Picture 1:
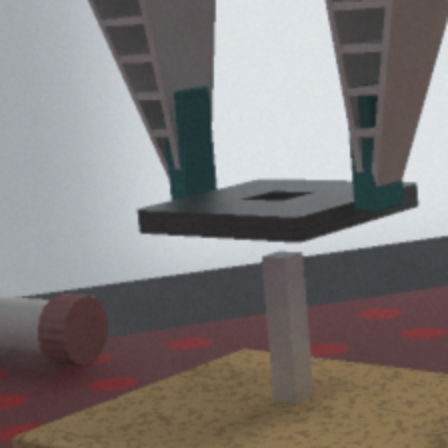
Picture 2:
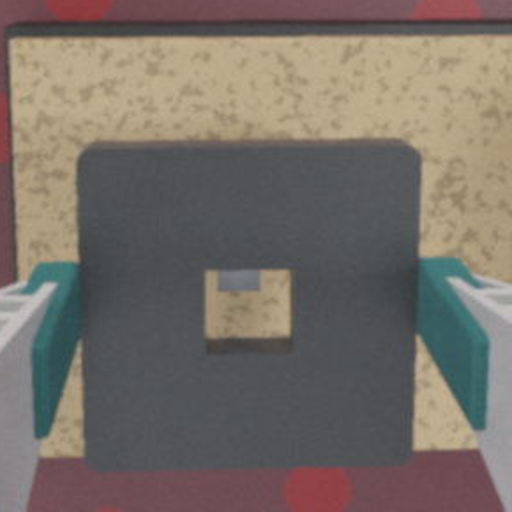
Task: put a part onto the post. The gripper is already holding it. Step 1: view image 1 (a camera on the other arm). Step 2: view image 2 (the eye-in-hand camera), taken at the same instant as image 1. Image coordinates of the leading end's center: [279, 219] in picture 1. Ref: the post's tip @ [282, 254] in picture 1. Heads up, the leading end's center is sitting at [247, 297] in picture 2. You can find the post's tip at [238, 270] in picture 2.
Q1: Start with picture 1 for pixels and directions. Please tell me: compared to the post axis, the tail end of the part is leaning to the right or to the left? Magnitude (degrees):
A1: 0.0°
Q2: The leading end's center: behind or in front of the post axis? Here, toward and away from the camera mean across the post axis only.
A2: in front
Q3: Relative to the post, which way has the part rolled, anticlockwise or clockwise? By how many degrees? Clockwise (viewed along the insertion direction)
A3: 0.0°
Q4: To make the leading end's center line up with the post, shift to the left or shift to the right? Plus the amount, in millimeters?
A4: 0 mm
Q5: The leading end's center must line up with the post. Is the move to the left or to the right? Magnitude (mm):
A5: 0 mm
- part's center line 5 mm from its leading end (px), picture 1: [277, 197]
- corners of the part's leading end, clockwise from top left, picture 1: [134, 233], [262, 200], [422, 206], [300, 243]
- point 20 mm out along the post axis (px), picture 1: [274, 164]
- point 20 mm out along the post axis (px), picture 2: [245, 327]
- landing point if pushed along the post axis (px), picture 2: [244, 276]
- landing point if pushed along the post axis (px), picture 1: [282, 255]
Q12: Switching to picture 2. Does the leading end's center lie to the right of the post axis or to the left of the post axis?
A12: right
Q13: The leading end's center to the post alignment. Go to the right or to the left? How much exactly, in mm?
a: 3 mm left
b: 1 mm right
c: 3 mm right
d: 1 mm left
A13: d
